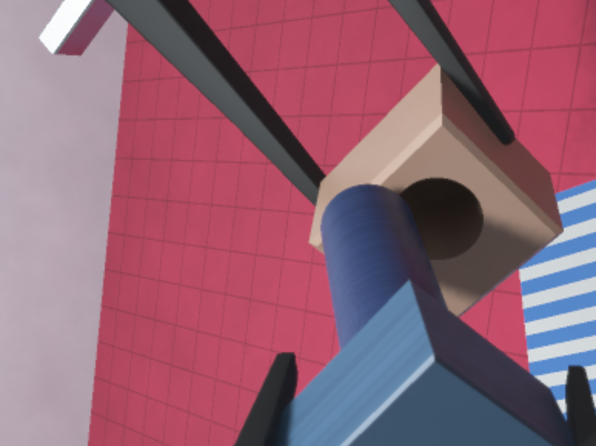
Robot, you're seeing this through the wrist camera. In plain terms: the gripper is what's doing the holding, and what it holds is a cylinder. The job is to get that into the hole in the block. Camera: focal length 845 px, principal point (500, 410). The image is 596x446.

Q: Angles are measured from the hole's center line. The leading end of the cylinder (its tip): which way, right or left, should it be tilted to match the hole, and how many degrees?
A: Right, 9.2°

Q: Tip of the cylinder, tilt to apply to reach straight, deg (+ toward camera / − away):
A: 6.1°

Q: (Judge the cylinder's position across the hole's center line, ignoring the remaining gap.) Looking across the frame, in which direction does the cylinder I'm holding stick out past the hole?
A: To the left.

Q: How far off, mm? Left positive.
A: 15.0 mm
